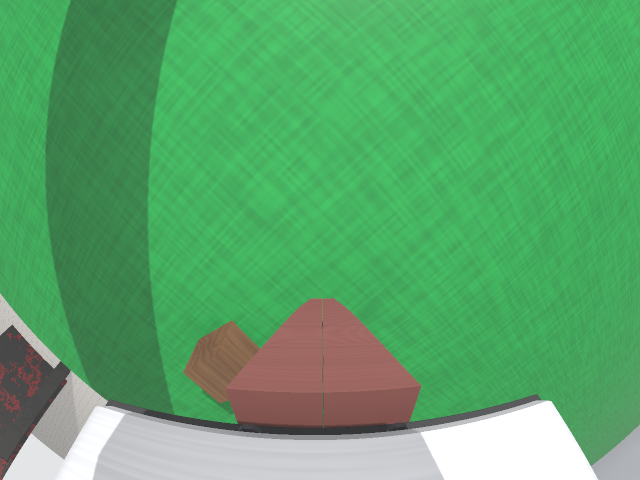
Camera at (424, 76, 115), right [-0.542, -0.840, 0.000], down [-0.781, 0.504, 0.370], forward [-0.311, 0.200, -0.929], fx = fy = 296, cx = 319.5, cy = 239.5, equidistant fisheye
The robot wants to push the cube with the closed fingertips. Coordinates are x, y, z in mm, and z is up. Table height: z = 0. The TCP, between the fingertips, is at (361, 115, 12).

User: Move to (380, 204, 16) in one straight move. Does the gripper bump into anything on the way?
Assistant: Yes

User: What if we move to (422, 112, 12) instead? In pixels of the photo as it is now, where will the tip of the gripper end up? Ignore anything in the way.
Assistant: (240, 190)

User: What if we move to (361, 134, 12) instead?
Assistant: (286, 330)

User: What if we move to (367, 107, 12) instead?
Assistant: (330, 294)
